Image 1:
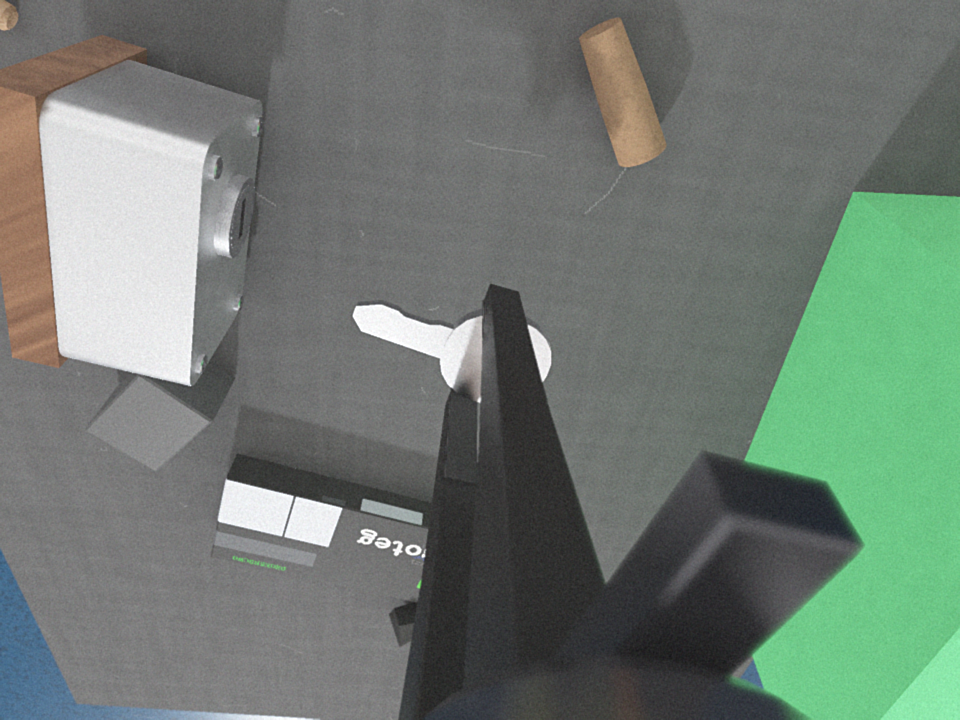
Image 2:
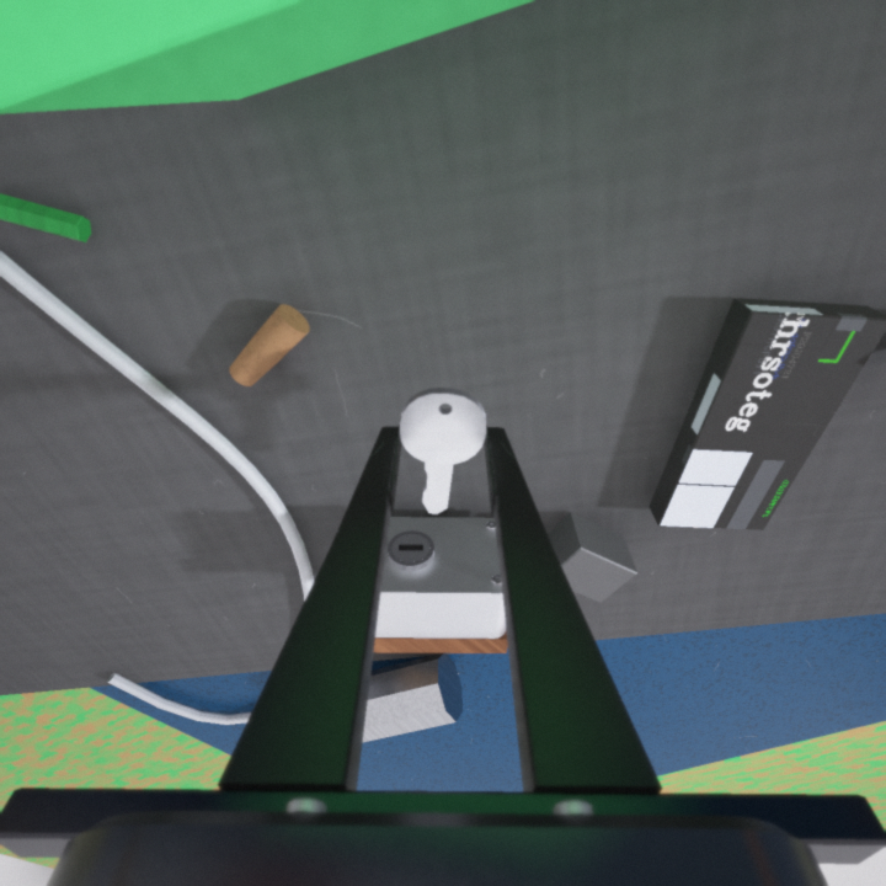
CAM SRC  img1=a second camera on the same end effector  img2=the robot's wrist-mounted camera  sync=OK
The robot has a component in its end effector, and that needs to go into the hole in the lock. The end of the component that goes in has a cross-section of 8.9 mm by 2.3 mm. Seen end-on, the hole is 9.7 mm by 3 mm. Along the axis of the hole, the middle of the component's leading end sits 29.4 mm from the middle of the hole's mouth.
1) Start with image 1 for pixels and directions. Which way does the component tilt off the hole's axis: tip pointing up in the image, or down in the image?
up

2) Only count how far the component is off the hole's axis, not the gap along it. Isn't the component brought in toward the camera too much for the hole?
Yes

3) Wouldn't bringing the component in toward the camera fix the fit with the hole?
No

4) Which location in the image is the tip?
(355, 308)

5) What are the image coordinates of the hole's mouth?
(242, 218)

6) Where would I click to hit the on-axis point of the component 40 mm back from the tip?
(514, 365)

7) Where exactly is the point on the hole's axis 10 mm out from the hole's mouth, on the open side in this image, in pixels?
(286, 230)

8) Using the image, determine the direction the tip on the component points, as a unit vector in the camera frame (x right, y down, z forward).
[-0.92, -0.32, -0.21]

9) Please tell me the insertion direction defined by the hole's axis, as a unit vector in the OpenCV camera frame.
[-0.95, -0.25, -0.17]

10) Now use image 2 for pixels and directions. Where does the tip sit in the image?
(433, 511)

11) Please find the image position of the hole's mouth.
(410, 547)

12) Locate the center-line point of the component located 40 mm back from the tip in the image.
(444, 413)

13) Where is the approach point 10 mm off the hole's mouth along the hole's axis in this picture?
(410, 529)

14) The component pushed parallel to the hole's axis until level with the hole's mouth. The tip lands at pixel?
(433, 568)

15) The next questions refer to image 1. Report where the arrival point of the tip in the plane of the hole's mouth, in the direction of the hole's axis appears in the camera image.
(224, 274)
